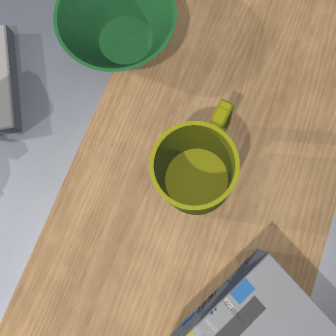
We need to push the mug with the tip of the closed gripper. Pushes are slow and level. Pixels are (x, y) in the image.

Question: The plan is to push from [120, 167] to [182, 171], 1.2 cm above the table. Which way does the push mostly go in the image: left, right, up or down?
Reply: right

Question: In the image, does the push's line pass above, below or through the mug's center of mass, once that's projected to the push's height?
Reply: Through it

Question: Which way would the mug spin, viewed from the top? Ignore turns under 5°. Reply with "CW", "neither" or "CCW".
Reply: neither
